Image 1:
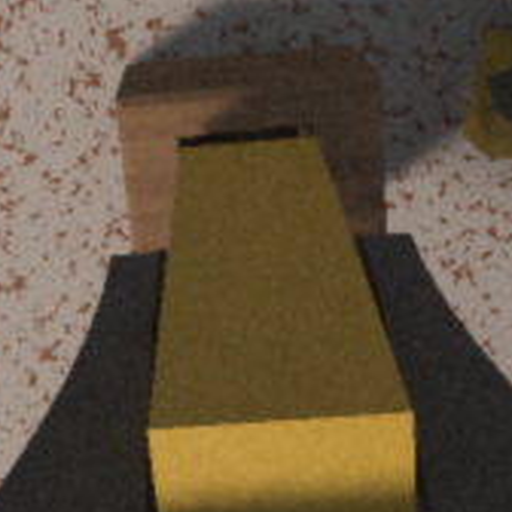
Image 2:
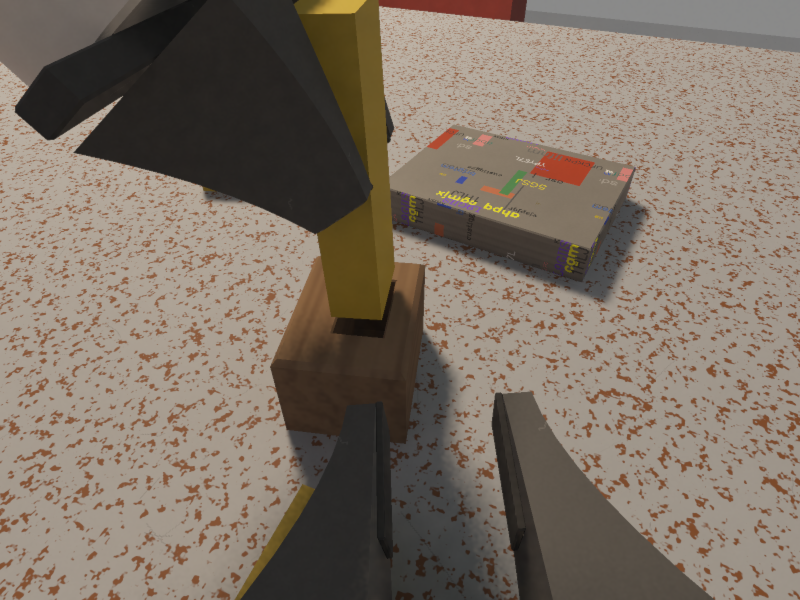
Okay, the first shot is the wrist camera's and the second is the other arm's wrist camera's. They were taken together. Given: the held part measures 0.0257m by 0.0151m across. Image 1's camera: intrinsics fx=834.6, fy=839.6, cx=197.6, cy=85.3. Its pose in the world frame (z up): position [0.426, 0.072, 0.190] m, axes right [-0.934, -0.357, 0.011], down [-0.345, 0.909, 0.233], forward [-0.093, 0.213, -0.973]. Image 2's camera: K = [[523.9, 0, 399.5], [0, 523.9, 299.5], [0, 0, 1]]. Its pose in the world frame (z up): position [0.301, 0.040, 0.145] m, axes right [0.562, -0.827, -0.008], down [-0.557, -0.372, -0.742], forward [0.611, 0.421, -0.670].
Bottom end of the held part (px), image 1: (250, 179)
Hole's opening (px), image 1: (248, 169)
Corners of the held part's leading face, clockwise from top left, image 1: (179, 148), (316, 136), (320, 211), (187, 221)
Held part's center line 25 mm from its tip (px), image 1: (257, 239)
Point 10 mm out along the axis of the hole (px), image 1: (252, 187)
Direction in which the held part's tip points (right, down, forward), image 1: [0.02, -0.27, 0.96]
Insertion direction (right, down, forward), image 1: [-0.01, -0.23, 0.97]
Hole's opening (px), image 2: (365, 305)
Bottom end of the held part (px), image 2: (364, 290)
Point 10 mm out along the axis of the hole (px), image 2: (363, 280)
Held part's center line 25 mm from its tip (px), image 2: (356, 220)
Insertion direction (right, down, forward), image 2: [0.01, 0.74, 0.67]
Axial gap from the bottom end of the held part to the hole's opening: 6 mm
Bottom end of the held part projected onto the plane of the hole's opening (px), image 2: (365, 305)
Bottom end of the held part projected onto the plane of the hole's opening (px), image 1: (248, 169)

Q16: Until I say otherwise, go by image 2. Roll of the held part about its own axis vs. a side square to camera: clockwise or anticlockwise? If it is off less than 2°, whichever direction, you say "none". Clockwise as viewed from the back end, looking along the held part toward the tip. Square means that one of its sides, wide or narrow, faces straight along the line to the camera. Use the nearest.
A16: Clockwise

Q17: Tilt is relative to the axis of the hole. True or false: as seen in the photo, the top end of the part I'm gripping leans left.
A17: True

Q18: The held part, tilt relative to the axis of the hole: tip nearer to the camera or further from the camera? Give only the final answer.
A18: Nearer

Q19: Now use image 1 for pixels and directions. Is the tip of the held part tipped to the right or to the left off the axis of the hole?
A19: Right

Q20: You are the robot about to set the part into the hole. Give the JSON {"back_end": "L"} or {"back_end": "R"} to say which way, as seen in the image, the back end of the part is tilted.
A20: {"back_end": "L"}

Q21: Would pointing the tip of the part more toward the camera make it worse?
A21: Yes

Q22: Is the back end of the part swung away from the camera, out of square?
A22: Yes
